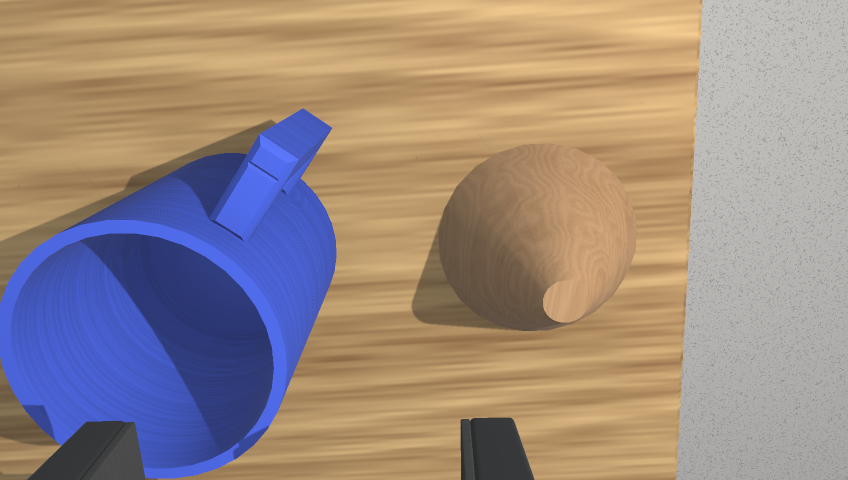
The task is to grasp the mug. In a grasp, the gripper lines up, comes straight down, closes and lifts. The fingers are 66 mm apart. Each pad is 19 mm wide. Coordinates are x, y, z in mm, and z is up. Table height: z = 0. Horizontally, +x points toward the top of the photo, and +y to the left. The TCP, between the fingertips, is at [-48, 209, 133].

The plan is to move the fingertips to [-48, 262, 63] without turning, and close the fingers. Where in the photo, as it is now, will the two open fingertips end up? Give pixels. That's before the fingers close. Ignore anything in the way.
[72, 315] and [281, 312]

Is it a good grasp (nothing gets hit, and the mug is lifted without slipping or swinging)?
No.
